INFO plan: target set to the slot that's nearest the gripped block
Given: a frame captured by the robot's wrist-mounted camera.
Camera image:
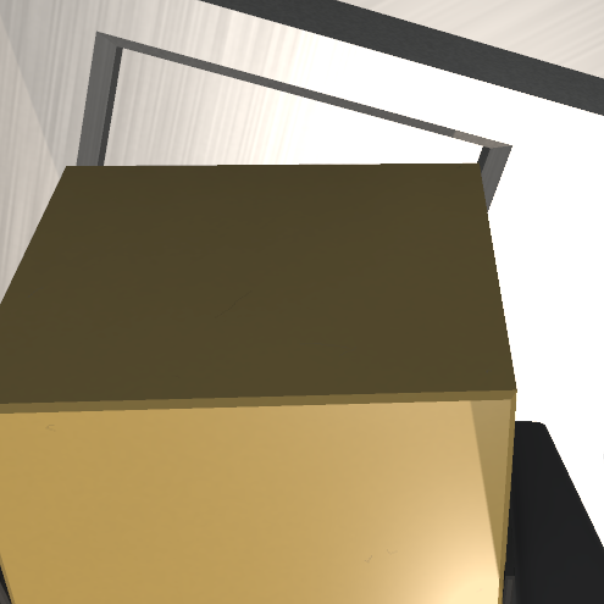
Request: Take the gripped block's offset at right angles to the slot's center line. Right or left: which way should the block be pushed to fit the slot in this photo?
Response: It should be pushed to the left.
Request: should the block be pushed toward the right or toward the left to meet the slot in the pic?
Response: toward the left
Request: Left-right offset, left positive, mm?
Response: -3.8 mm
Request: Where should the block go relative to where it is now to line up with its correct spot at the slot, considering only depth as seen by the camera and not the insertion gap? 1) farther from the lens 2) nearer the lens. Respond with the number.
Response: 2
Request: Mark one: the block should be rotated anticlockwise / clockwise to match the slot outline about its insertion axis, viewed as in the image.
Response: clockwise
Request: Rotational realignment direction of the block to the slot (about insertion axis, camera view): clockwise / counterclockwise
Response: clockwise
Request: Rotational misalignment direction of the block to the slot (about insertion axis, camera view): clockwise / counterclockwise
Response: counterclockwise
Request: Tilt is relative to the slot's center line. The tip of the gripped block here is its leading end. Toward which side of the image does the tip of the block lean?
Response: Left
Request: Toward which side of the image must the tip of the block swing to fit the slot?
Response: Right
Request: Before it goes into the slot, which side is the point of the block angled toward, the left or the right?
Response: It's angled toward the left.
